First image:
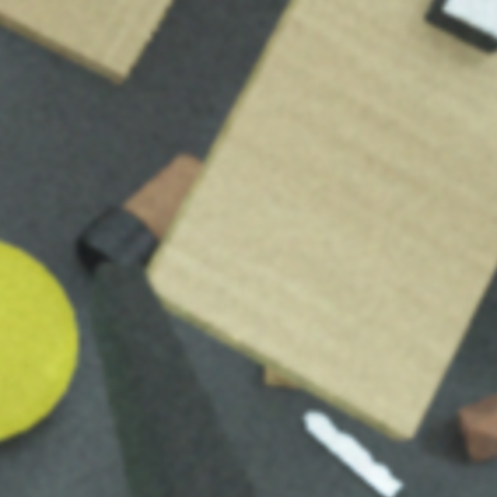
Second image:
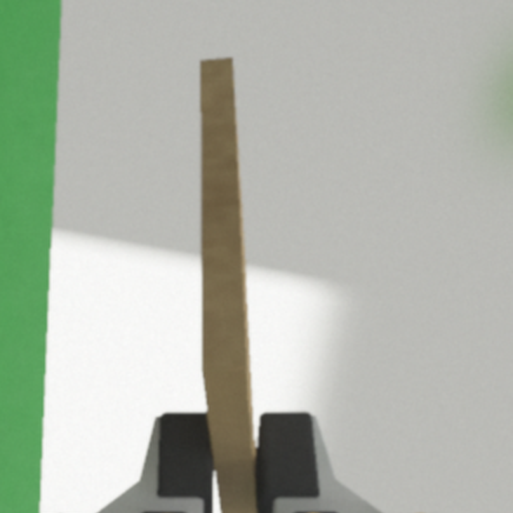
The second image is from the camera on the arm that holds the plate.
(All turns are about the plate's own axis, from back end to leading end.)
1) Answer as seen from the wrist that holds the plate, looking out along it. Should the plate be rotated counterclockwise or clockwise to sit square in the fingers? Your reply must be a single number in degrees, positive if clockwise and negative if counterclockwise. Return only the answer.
+5
